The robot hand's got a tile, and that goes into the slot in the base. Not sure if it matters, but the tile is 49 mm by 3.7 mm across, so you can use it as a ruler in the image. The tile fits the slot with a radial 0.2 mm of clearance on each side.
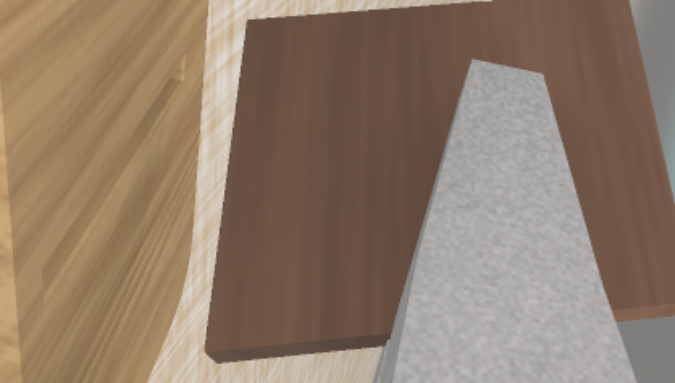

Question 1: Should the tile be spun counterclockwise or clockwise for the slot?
Clockwise
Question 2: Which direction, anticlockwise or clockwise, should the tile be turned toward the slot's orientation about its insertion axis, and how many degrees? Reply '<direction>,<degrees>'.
clockwise,25
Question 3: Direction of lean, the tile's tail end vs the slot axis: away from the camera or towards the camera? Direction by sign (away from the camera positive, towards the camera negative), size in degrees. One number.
-11
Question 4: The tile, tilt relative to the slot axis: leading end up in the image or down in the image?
down
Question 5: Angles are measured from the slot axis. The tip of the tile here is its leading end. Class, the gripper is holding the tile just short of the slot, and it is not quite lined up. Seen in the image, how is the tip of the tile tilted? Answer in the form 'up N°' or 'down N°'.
down 15°
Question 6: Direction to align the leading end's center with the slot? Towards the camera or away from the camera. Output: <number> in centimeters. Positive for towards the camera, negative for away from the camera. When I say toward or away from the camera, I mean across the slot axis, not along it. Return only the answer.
0.00
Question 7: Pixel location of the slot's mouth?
[128, 154]
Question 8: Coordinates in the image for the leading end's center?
[232, 172]
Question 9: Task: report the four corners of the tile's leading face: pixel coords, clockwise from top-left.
[246, 19], [254, 37], [214, 363], [202, 352]
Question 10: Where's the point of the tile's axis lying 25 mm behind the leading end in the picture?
[430, 154]
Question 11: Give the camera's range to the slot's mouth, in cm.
11.2 cm
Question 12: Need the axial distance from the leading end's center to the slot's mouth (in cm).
1.21
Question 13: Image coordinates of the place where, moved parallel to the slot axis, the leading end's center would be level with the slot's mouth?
[129, 154]
